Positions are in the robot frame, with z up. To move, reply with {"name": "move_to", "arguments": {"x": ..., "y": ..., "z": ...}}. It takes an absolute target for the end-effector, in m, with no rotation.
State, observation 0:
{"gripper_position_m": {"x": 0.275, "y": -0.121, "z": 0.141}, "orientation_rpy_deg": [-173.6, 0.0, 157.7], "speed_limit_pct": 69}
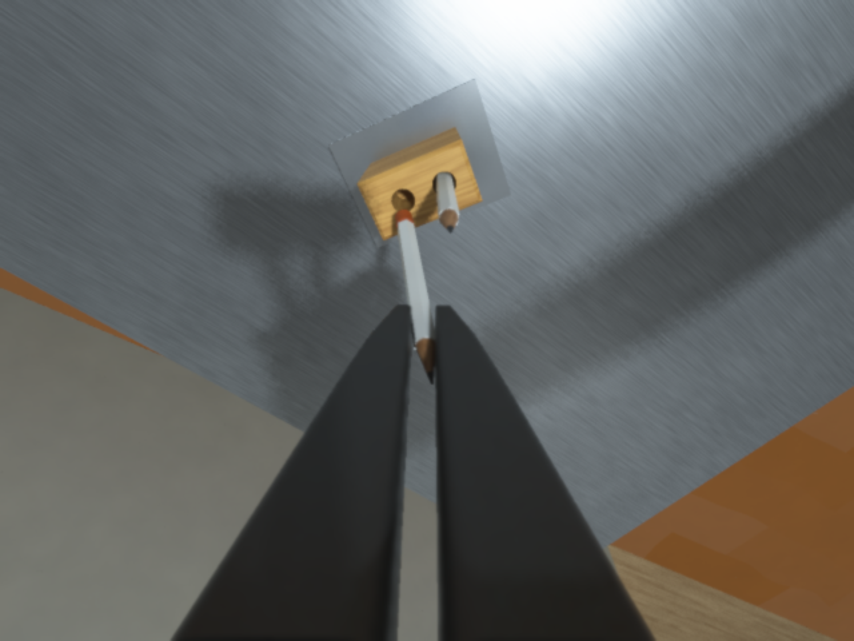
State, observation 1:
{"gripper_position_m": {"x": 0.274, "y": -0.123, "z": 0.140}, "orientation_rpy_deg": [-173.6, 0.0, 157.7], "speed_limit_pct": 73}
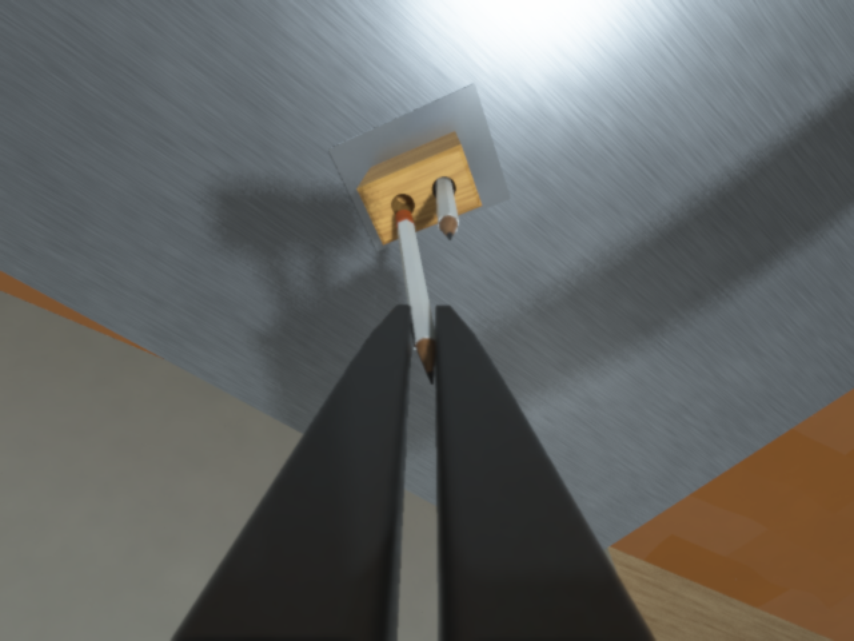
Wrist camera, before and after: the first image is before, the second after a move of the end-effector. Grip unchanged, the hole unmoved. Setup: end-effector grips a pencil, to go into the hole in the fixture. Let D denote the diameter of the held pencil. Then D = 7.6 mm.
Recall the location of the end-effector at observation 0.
{"x": 0.275, "y": -0.121, "z": 0.141}
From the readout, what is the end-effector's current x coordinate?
0.274
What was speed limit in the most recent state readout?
73%
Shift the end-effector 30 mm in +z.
{"name": "move_to", "arguments": {"x": 0.274, "y": -0.123, "z": 0.170}}
